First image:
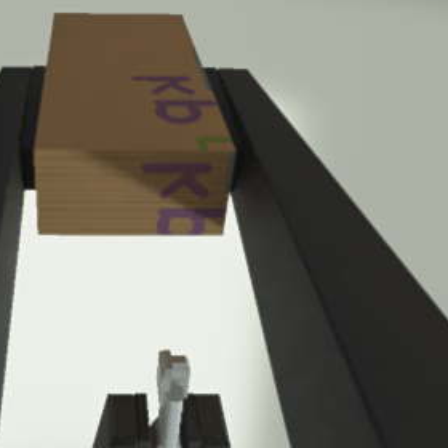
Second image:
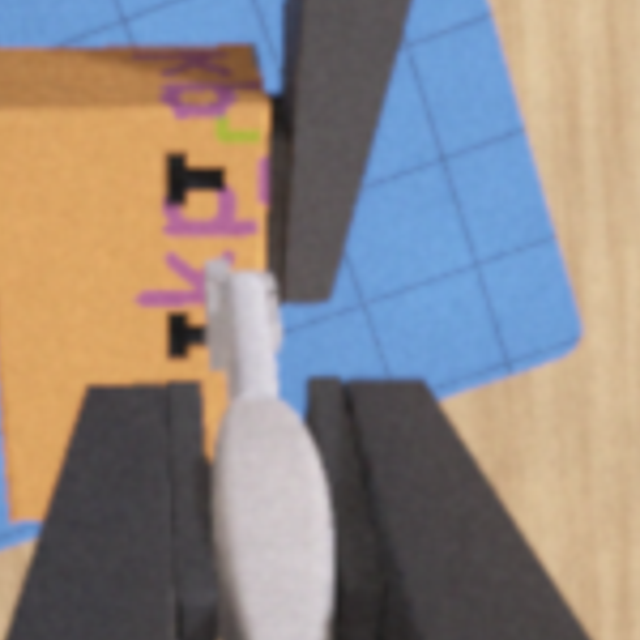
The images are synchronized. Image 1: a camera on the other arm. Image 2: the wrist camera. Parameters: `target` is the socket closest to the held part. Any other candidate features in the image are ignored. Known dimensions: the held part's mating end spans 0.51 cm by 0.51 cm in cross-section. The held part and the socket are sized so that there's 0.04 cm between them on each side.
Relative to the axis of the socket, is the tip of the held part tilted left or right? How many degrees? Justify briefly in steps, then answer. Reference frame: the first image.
Tip at (175, 359)
20 mm back along its center line: (167, 430)
If it were straight, that would be at (167, 430)
The difference has a component of 0.2 px left
At about 5.53 px/mm, that's 0.2 / 5.53 = 0.0 mm
Its rear end leans asin(0.0 / 20) = 0° that way
Final answer: 0°

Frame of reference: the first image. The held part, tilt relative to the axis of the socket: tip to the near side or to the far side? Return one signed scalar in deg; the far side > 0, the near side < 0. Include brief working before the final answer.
Tip at (175, 359)
20 mm back along its center line: (167, 430)
If it were straight, that would be at (167, 430)
The difference has a component of 0.0 px to the near side
At about 5.52 px/mm, that's 0.0 / 5.52 = 0.0 mm
Its rear end leans asin(0.0 / 20) = 0° that way
Final answer: 0

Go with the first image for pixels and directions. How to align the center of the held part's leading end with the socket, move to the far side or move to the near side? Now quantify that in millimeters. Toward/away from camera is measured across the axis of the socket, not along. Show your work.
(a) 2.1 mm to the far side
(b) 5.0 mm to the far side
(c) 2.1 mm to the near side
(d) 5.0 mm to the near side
The first image: tip at (175, 359), socket at (170, 207)
The second image: tip at (238, 278), socket at (195, 179)
Let g be the gap along the axis, d the offset away from the first image's camera, and s the offset to the right in the first image
s ≈ 3.4 mm
In the first image it looks 24.7 mm out along the axis: 0.76 g - 0.65 d + 0.02 s = 24.7
In the second image it looks 7.8 mm out along the axis: 0.45 g + 0.88 d - 0.13 s = 7.8
Solving: g = 28.1 mm, d = -5.0 mm
Final answer: b
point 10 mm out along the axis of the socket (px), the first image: (166, 254)
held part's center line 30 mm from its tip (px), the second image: (267, 532)
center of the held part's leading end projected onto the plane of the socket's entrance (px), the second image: (219, 123)
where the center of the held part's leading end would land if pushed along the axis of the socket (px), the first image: (190, 233)
